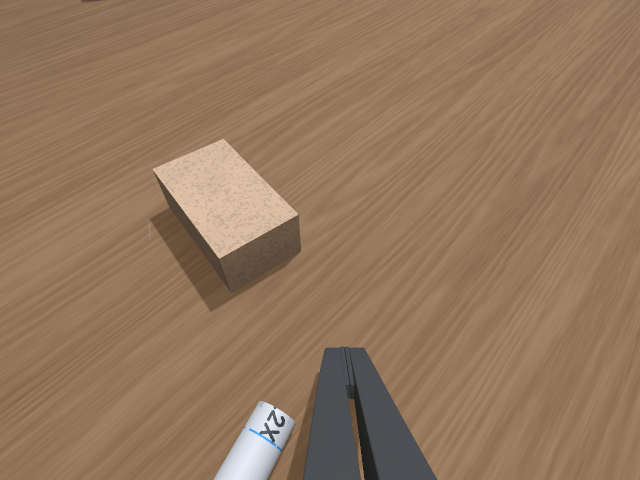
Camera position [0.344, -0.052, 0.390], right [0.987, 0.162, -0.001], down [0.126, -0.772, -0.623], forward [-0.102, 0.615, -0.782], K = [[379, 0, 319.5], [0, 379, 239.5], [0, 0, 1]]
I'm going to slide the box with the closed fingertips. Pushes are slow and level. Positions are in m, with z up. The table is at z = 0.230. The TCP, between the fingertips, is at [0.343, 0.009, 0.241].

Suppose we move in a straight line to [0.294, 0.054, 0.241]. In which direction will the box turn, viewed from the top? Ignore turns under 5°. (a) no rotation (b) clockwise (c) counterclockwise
a
